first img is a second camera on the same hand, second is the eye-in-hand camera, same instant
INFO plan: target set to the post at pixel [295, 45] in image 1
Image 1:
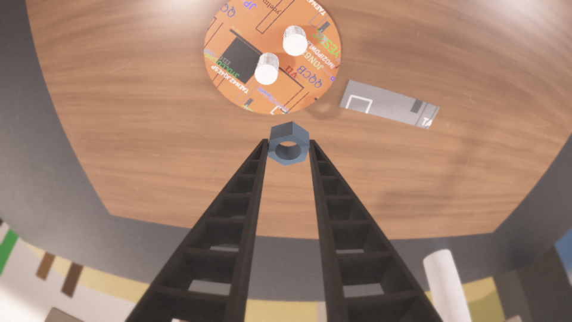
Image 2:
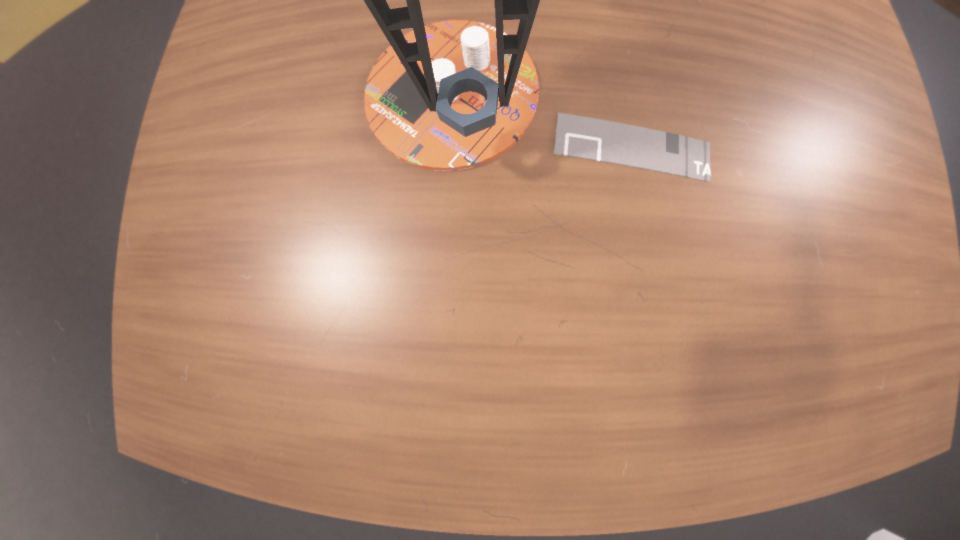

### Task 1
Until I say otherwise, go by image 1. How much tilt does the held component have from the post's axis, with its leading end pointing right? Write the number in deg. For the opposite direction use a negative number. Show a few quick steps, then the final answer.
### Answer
Leading end at (288, 137)
10 mm back along its center line: (288, 150)
If it were straight, that would be at (288, 149)
The difference has a component of 0.0 px right
At about 2.04 px/mm, that's 0.0 / 2.04 = 0.0 mm
Its tail end leans asin(0.0 / 10) = 0° that way
Answer: 0

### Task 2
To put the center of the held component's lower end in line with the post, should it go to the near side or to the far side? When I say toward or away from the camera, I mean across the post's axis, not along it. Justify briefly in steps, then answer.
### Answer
Image 1: leading end at (288, 137), post at (295, 45)
Image 2: leading end at (469, 108), post at (474, 36)
Let g be the gap along the axis, d the offset away from image 1's camera, and s the offset to the right in image 1
s ≈ -3.7 mm
In image 1 it looks 46.6 mm out along the axis: 0.28 g + 0.96 d + 0.05 s = 46.6
In image 2 it looks -25.0 mm out along the axis: 0.62 g - 0.79 d - 0.01 s = -25.0
Solving: g = 15.8 mm, d = 44.1 mm
Answer: Near side
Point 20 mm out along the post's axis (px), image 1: (295, 58)
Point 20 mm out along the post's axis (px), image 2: (471, 5)
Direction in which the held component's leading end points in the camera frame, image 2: [0.05, 0.03, 1.00]
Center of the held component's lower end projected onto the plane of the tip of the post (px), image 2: (472, 127)
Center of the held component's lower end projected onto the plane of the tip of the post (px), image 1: (288, 120)
